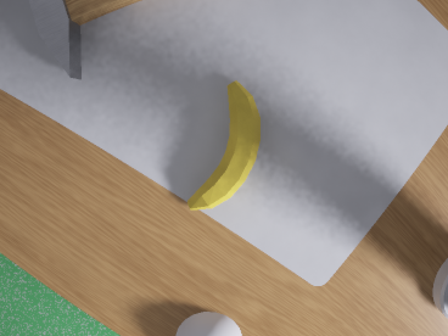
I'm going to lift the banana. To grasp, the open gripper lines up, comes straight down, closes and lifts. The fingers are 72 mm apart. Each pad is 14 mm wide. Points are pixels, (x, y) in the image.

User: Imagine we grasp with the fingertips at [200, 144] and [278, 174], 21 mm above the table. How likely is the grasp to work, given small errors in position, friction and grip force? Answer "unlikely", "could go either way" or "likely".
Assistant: could go either way
